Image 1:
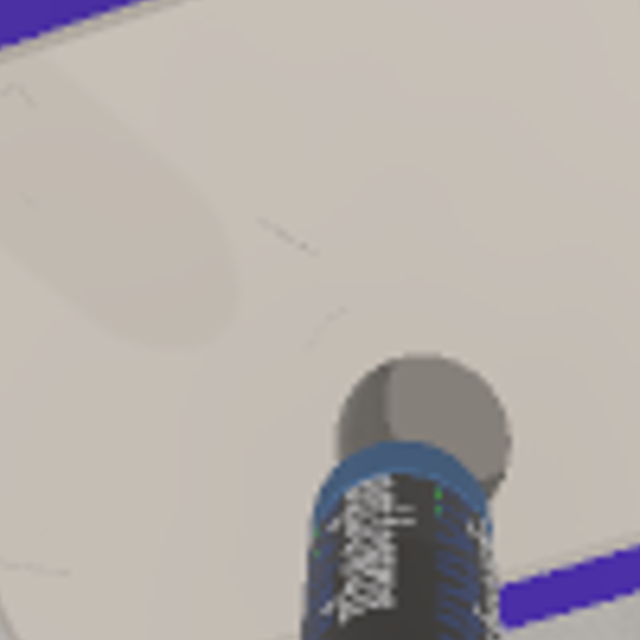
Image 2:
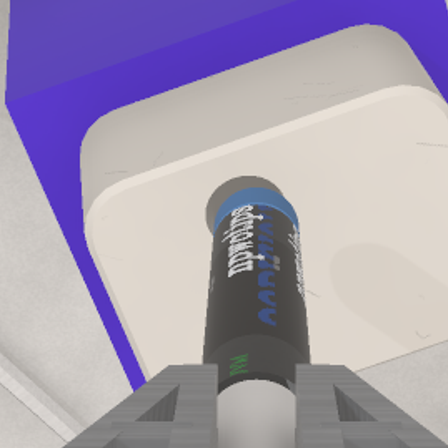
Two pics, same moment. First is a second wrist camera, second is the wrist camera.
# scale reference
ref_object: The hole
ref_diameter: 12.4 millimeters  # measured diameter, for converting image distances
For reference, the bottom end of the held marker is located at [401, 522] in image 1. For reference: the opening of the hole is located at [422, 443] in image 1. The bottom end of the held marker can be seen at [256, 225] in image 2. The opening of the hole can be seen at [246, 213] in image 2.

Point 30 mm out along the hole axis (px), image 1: [361, 502]
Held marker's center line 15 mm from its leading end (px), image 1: [401, 593]
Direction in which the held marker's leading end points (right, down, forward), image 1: [0.00, -0.36, 0.93]
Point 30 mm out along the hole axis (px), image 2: [274, 312]
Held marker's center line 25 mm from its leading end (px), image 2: [256, 287]
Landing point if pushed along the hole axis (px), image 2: [245, 189]
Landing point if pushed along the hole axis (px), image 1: [423, 497]

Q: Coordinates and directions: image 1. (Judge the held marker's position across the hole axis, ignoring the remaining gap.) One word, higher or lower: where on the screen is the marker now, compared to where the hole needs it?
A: lower

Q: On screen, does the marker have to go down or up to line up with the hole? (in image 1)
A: Up

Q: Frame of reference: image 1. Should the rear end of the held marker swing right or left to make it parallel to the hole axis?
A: Left

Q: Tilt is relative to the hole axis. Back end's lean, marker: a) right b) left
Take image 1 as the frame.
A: a

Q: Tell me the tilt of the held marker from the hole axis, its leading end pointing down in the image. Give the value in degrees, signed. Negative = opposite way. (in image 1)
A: -9

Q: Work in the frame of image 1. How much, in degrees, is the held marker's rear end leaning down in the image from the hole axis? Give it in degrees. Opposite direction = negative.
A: +9

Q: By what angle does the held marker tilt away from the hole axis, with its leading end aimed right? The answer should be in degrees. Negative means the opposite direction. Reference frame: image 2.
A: +5

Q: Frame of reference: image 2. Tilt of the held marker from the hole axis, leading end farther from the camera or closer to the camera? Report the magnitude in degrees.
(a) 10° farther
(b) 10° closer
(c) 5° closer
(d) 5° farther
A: a

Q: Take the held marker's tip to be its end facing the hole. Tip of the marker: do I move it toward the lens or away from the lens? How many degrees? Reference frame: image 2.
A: Toward the lens, 10°
